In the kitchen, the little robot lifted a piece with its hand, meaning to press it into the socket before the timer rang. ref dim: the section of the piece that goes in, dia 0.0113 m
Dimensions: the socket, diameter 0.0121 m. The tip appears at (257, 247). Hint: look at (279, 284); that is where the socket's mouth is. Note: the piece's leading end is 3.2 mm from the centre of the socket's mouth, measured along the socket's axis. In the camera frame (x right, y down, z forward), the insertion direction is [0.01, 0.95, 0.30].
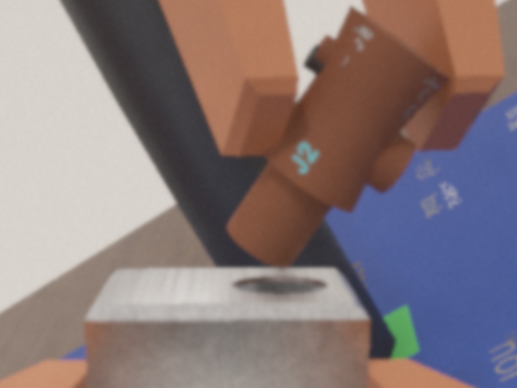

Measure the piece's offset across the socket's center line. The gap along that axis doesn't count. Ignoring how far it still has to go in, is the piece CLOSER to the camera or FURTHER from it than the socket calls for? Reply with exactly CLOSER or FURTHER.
FURTHER
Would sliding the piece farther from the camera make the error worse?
Yes
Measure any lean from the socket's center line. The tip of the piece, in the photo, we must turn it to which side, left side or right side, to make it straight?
right
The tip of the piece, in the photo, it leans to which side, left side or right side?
left
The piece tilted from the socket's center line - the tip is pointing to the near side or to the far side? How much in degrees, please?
Far side, 8.9°
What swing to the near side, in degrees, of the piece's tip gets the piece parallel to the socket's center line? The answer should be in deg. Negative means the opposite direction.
+8.9
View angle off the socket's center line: 79.0°
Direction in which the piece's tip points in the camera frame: [-0.54, 0.74, 0.40]
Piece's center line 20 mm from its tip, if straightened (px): (258, 108)
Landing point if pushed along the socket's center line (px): (257, 268)
